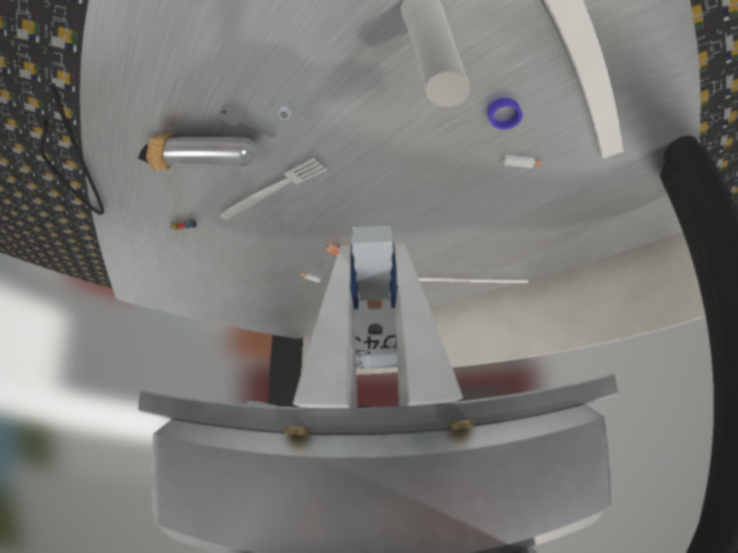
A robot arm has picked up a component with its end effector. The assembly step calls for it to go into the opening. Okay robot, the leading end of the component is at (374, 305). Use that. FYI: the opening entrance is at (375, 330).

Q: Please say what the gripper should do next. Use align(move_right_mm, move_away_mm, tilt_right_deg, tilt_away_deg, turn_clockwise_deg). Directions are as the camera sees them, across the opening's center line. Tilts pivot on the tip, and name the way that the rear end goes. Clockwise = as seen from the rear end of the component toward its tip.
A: align(0.0, 0.1, 0, 0, 0)
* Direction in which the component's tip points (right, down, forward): [0.01, 0.48, 0.88]
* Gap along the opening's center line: 25.7 mm
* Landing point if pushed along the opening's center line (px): (375, 330)
